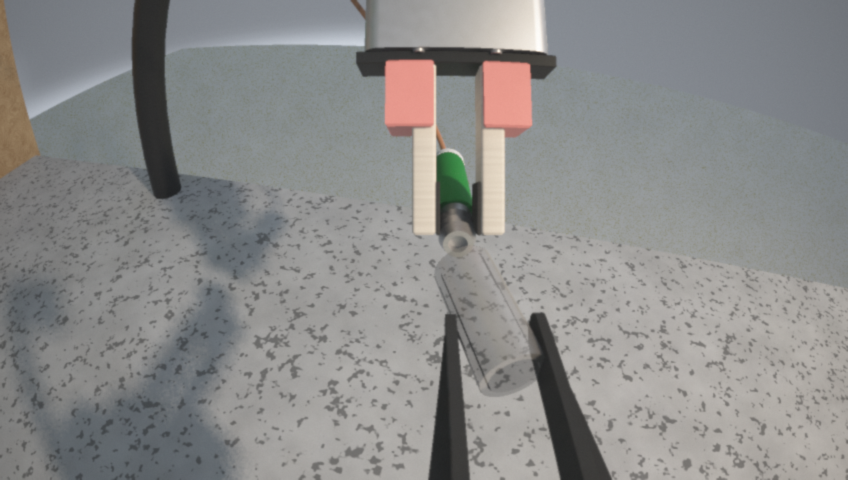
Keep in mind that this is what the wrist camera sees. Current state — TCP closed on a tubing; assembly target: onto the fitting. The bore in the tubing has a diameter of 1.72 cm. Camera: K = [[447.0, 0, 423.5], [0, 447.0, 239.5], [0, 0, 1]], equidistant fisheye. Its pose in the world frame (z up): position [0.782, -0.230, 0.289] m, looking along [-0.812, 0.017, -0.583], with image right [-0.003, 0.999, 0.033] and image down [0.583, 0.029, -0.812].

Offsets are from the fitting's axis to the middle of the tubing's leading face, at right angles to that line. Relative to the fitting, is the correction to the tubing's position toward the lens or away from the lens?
Away from the lens
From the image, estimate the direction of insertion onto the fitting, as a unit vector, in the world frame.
[-1.00, 0.00, -0.10]
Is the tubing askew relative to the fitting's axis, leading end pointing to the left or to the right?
Left
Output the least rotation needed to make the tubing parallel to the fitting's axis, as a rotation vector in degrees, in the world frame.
[2, -9, -15]
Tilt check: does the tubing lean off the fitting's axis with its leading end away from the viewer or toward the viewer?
Toward
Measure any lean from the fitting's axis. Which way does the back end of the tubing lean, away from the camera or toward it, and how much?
Away from the camera, 12 degrees.
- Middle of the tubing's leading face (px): [463, 268]
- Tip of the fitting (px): [458, 244]
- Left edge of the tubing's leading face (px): [434, 277]
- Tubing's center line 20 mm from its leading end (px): [481, 307]
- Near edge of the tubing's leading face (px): [461, 246]
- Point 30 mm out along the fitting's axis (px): [463, 285]
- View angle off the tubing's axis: 48°
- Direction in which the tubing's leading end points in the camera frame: [-0.26, -0.62, 0.74]
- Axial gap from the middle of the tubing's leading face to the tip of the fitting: 27 mm
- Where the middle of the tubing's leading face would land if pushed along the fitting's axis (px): [458, 233]
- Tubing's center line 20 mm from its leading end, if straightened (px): [467, 301]
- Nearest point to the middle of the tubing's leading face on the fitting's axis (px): [462, 280]
